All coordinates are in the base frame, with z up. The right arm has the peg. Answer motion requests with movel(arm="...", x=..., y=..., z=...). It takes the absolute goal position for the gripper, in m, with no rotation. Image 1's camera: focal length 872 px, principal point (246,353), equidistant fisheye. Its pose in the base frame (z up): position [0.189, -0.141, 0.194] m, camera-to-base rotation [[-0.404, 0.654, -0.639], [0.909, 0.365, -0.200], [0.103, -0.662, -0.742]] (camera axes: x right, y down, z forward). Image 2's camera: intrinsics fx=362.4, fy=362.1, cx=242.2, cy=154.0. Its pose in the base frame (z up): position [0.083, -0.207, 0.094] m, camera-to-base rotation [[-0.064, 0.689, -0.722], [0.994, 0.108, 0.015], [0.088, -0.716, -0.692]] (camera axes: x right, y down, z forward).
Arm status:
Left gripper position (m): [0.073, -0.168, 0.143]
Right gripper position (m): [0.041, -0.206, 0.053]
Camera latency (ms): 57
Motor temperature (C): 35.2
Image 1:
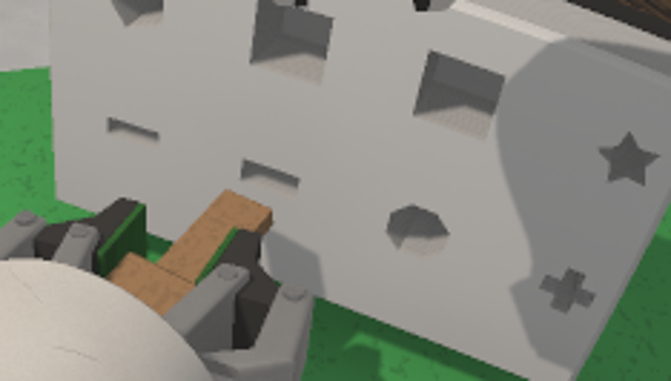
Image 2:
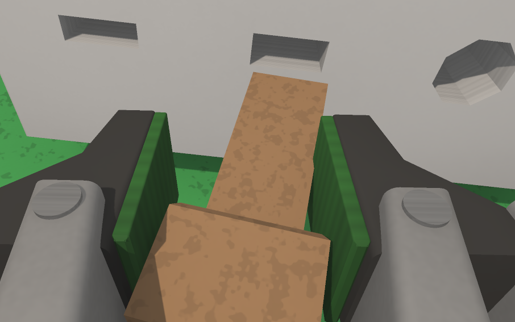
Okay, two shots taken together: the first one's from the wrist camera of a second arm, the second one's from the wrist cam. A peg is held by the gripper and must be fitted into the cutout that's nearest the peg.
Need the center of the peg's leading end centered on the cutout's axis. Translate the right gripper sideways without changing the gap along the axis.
movel(arm="right", x=0.041, y=-0.206, z=0.054)
